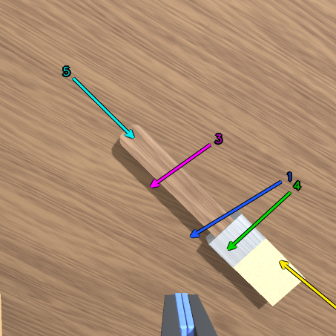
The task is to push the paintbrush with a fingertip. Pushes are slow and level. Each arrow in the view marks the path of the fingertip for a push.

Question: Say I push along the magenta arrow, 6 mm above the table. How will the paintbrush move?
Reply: It slides, and turns counterclockwise by about 20° (seen from above).
